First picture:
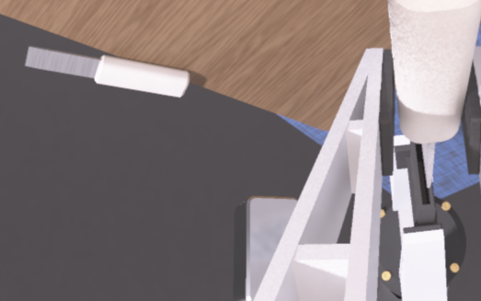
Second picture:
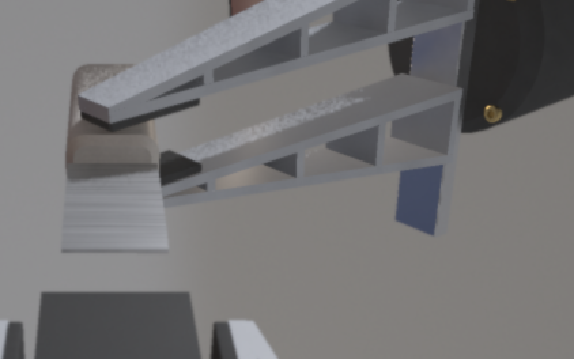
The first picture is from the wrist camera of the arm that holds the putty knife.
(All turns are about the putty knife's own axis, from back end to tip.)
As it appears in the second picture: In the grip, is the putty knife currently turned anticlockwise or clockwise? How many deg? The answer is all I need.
6 degrees clockwise
